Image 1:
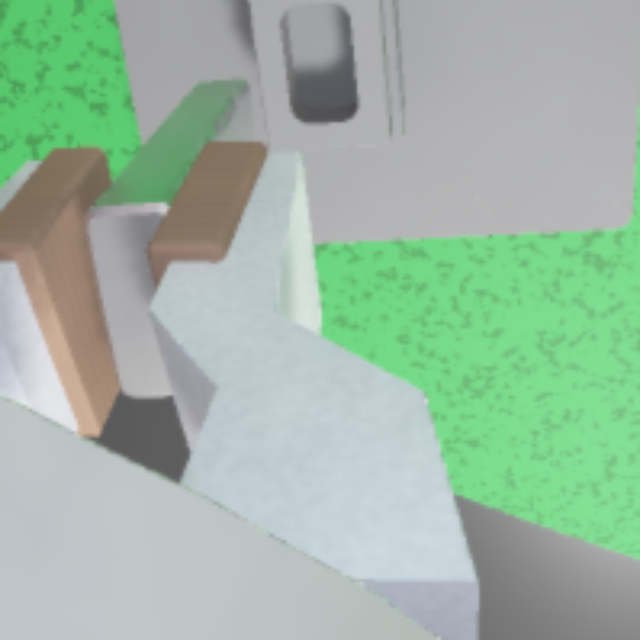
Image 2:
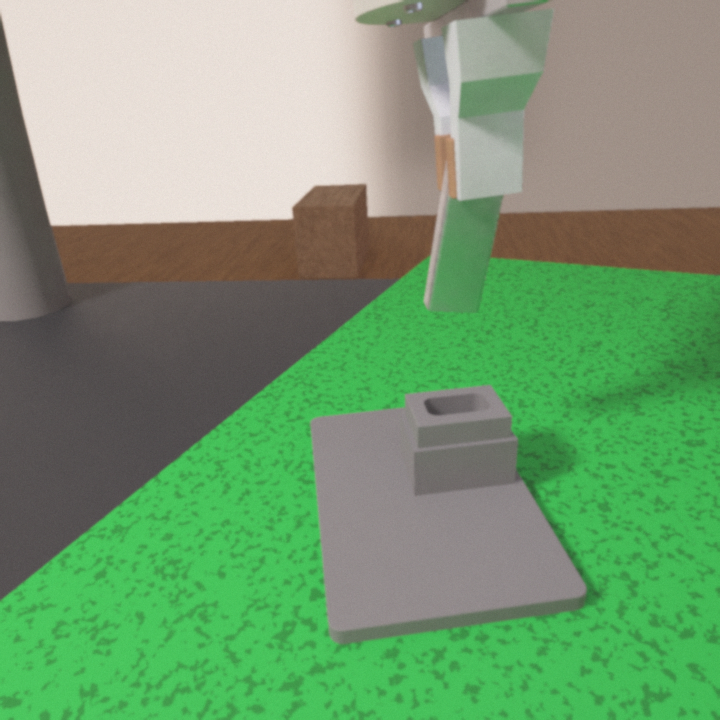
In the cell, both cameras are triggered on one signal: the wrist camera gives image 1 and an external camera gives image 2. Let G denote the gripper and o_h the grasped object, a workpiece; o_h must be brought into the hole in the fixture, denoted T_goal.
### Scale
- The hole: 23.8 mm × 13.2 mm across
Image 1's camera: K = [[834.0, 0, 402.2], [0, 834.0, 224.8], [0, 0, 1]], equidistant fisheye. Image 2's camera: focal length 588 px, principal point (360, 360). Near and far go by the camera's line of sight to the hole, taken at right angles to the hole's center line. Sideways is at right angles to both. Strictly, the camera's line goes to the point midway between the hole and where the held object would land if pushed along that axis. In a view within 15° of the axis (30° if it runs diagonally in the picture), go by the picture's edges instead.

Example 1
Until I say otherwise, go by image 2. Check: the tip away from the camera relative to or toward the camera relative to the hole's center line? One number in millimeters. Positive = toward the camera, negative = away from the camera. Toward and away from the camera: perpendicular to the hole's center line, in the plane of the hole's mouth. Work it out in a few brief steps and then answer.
Image 2: tip at (450, 307), hole at (456, 404)
Image 1: tip at (227, 142), hole at (319, 64)
Let g be the gap along the axis, d the offset away from image 2's camera, and s the offset to the right in image 2
s ≈ -2.7 mm
In image 2 it looks 35.2 mm out along the axis: 0.86 g + 0.51 d = 35.2
In image 1 it looks -9.2 mm across the axis (right is positive): -0.99 d - 0.17 s = -9.2
Solving: g = 35.1 mm, d = 9.8 mm
Answer: -9.8
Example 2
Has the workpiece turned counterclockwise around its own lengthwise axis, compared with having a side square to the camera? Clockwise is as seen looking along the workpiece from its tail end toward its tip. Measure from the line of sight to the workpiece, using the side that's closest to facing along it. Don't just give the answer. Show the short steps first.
Across its tip, its midline runs from (426, 306) to (474, 308)
Square to the camera, that would run from (426, 303) to (475, 311)
So it's rolled about 18° counterclockwise
Answer: Yes
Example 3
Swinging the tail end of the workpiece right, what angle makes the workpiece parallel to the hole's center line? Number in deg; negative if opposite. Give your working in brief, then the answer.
Tip at (450, 307)
30 mm back along its center line: (465, 228)
If it were straight, that would be at (452, 226)
The difference has a component of 13.6 px right
At about 2.96 px/mm, that's 13.6 / 2.96 = 4.6 mm
Its tail end leans asin(4.6 / 30) = 9° that way, so its tip points left
Answer: -9
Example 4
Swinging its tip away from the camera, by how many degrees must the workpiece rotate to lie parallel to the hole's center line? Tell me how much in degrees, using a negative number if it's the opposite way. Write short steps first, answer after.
Tip at (450, 307)
30 mm back along its center line: (465, 228)
If it were straight, that would be at (452, 226)
The difference has a component of 1.1 px toward the camera
At about 0.71 px/mm, that's 1.1 / 0.71 = 1.5 mm
Its tail end leans asin(1.5 / 30) = 3° that way, so its tip points away from the camera
Answer: -3
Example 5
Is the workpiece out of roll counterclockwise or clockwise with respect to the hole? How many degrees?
Clockwise, 1°
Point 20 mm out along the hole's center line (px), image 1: (306, 102)
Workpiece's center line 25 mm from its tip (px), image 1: (199, 196)
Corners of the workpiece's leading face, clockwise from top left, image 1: (197, 86), (245, 82), (257, 196), (211, 199)
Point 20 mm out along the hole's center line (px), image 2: (457, 356)
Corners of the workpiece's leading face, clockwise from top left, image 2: (424, 302), (472, 304), (477, 313), (428, 311)
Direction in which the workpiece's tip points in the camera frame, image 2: [-0.09, 0.86, 0.50]
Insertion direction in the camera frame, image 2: [0.05, 0.90, 0.44]
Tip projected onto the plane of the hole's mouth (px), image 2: (449, 391)
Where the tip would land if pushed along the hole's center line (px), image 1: (267, 68)
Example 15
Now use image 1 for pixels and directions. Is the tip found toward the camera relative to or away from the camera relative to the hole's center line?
Away
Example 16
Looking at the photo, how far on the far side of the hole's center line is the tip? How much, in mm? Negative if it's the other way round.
+5.0
